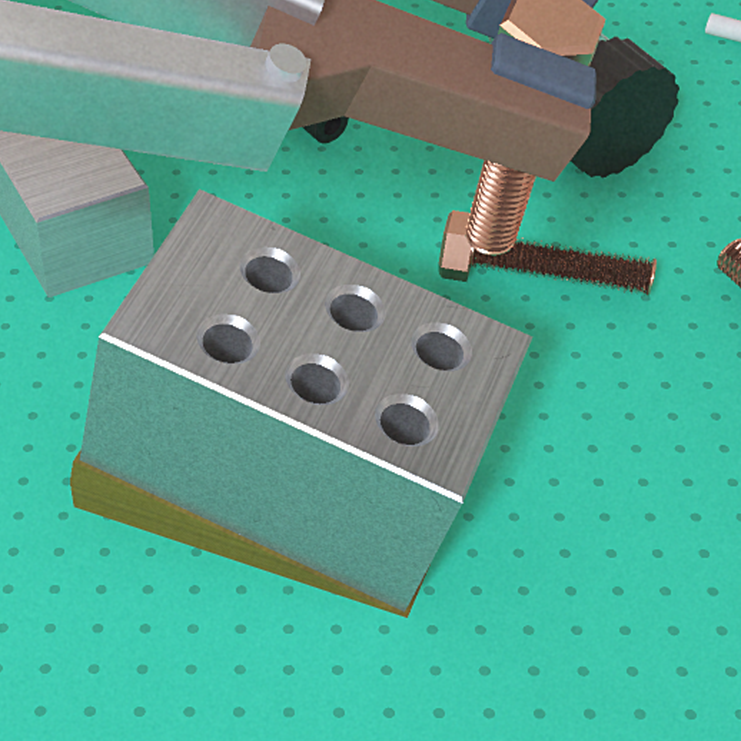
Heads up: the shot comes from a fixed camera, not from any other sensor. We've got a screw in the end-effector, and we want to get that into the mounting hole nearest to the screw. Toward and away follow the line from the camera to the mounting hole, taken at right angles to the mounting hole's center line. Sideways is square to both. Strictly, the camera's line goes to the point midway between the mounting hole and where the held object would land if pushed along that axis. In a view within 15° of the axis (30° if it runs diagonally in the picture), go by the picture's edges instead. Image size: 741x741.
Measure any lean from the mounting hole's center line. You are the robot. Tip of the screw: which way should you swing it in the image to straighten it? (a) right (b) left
b

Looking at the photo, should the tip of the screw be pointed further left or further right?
It should be pointed further left.

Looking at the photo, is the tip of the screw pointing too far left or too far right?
It's pointing too far right.

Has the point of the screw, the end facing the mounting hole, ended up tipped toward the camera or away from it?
Away from it

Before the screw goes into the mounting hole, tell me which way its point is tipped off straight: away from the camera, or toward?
Away

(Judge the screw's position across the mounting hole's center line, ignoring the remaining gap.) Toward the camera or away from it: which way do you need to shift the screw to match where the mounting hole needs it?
Toward

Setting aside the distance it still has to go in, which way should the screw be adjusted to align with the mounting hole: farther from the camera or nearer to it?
Nearer

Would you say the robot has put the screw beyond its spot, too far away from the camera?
Yes
